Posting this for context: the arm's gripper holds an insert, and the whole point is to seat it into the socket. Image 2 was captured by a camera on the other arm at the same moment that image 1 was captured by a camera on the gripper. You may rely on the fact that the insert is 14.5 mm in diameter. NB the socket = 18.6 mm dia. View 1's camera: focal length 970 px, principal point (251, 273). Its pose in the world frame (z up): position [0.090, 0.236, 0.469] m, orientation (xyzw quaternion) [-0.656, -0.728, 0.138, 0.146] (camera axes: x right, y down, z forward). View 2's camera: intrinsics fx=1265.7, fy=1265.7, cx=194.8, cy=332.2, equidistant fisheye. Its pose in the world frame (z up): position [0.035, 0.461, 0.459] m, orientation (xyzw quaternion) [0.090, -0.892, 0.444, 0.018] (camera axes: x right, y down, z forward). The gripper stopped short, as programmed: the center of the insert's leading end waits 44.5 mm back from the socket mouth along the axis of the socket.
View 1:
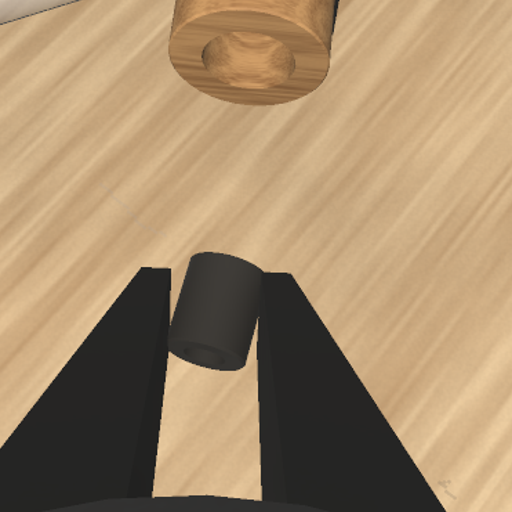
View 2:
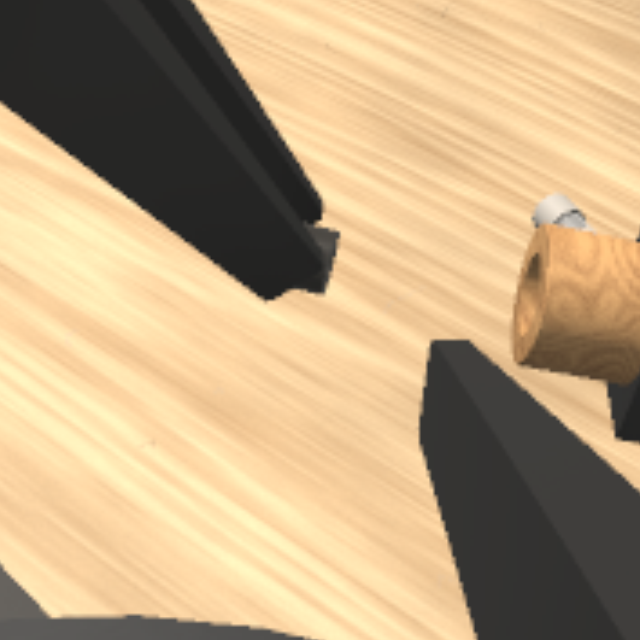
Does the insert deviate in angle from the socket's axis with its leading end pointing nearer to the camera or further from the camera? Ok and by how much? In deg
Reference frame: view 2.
8 degrees nearer

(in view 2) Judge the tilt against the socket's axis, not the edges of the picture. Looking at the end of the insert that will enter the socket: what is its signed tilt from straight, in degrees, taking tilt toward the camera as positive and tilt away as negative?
8°

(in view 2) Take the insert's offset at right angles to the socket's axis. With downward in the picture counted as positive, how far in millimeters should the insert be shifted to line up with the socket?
-1 mm

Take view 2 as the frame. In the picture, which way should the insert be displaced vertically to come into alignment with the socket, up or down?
Up

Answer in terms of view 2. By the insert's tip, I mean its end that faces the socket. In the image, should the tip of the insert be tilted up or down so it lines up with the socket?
up

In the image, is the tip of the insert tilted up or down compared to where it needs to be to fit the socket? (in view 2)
down
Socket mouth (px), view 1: (248, 61)
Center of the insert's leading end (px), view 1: (228, 270)
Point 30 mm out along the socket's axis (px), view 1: (232, 196)
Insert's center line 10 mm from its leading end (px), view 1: (214, 321)
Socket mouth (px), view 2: (529, 294)
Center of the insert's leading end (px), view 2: (330, 263)
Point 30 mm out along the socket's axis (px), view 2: (397, 269)
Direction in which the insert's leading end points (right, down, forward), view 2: [0.95, 0.25, -0.18]
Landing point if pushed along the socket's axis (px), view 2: (528, 300)
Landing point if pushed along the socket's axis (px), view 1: (252, 65)
